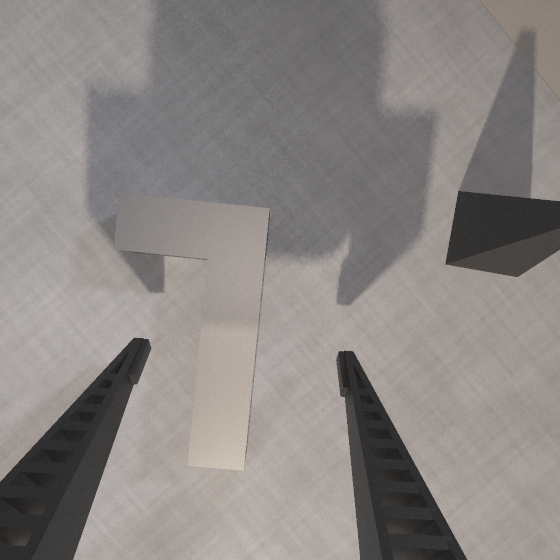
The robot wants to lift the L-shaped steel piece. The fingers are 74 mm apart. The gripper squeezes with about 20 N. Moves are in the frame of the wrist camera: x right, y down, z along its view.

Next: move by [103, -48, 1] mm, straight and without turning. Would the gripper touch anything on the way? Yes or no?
Yes

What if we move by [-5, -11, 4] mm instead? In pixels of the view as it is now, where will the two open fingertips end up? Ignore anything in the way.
[141, 313] and [322, 325]
